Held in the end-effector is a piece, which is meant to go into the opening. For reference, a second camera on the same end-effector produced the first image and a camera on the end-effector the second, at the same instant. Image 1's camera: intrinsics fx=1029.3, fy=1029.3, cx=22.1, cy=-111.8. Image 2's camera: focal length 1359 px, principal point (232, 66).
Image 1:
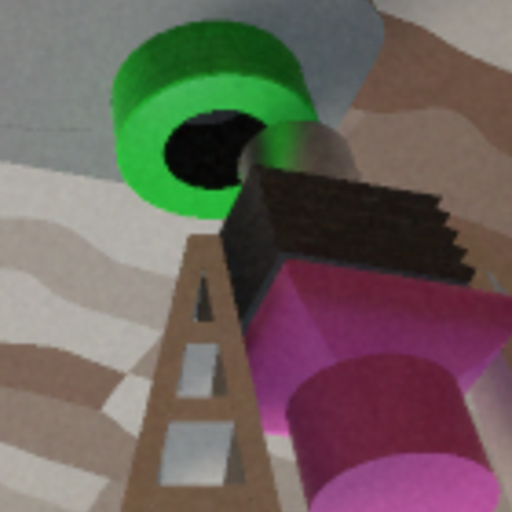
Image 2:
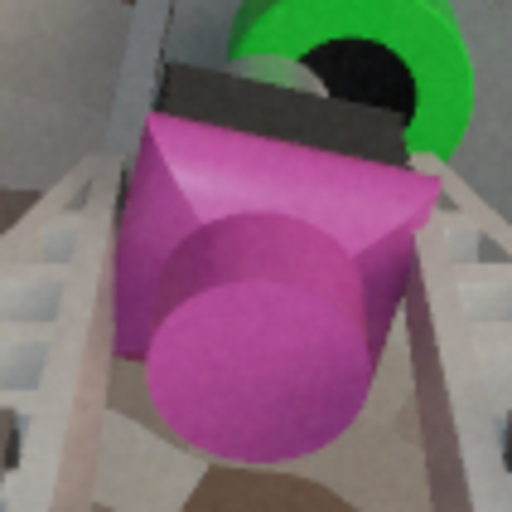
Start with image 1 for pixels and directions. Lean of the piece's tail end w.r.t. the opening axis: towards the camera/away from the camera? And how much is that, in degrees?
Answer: 0°
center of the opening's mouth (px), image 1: (219, 150)
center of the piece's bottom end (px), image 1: (293, 158)
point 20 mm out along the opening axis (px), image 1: (245, 272)
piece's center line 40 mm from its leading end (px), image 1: (385, 447)
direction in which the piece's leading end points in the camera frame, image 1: [-0.01, -0.52, 0.85]
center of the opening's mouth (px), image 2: (349, 99)
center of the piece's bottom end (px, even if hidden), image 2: (264, 112)
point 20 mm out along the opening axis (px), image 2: (361, 191)
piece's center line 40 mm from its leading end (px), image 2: (259, 331)
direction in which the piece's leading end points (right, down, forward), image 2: [0.03, -0.44, 0.90]
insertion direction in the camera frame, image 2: [0.02, -0.43, 0.90]
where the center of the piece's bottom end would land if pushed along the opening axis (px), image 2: (263, 104)
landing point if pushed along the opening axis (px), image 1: (289, 147)
